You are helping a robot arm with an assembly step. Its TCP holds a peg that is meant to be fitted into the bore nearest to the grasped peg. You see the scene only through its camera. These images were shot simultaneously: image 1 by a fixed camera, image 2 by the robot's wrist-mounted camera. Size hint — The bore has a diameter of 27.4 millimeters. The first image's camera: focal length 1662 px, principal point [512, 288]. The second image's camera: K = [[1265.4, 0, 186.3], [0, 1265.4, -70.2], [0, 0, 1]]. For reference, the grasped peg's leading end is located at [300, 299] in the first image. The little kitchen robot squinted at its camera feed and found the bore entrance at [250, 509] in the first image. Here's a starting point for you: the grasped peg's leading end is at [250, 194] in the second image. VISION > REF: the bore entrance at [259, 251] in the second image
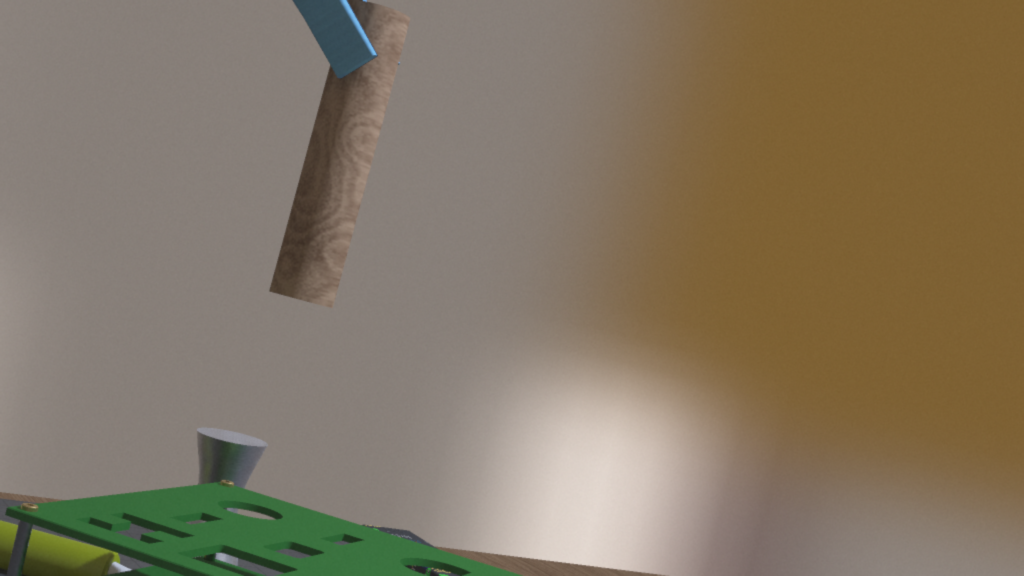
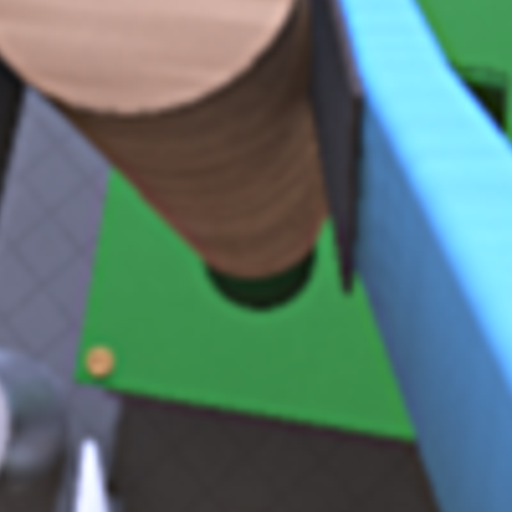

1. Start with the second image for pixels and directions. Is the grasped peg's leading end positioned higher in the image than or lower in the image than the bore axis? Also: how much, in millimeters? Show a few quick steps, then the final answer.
Tip at [250, 194], bore at [259, 251]
Gap along the axis ≈ 88.9 mm
Pushed straight in, it lands at [255, 250]
Its miss has a component of 0.8 px up in the image
Scale that way ≈ 4.36 px/mm
Offset = 0.8 / 4.36 = 0.2 mm
Answer: Higher, 0.2 mm
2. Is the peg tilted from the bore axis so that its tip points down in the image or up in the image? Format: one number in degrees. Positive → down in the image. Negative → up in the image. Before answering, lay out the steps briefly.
Tip at [250, 194]
50 mm back along its center line: [222, 134]
If it were straight, that would be at [245, 139]
The difference has a component of 4.8 px up in the image
At about 7.48 px/mm, that's 4.8 / 7.48 = 0.6 mm
Its top leans asin(0.6 / 50) = 1° that way, so its tip points down in the image
Answer: 1
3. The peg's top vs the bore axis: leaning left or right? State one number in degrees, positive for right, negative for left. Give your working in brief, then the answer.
Tip at [250, 194]
50 mm back along its center line: [222, 134]
If it were straight, that would be at [245, 139]
The difference has a component of 23.5 px left
At about 7.52 px/mm, that's 23.5 / 7.52 = 3.1 mm
Its top leans asin(3.1 / 50) = 4° that way, so its tip points right
Answer: -4
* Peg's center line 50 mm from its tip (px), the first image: [332, 182]
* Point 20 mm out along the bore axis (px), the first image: [261, 462]
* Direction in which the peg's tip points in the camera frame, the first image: [-0.26, 0.97, -0.03]
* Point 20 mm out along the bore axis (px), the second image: [258, 241]
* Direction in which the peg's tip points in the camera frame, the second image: [0.12, 0.35, 0.93]
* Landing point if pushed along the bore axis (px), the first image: [251, 509]
